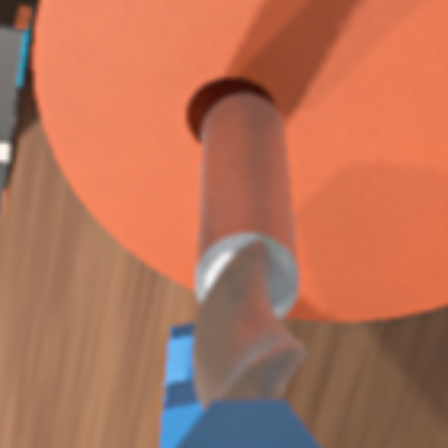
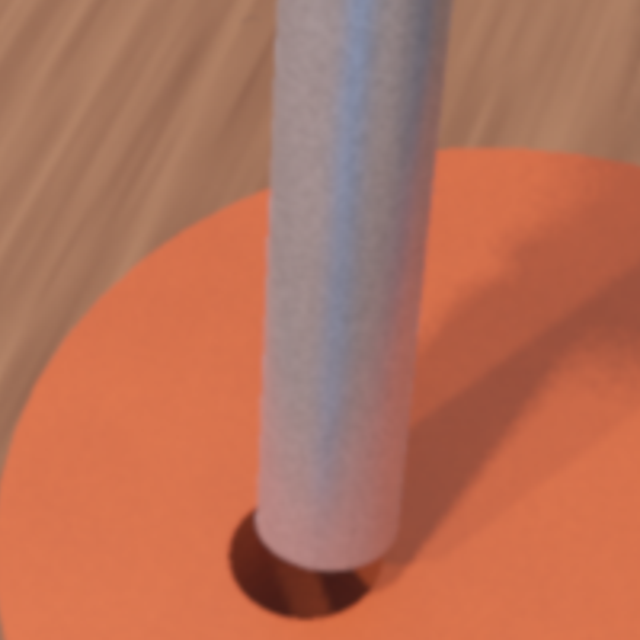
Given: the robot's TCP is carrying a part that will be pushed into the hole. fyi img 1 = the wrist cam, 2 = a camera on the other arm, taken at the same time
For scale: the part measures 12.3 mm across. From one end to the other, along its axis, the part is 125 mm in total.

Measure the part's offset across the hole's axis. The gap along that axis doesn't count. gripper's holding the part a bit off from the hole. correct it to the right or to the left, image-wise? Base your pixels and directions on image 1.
to the left
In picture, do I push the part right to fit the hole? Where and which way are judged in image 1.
No
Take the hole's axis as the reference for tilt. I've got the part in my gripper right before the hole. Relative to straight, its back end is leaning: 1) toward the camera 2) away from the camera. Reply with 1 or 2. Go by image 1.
1
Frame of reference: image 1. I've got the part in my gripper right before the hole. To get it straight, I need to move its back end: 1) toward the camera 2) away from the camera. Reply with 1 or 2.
2
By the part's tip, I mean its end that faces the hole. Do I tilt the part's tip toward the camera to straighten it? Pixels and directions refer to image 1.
Yes.
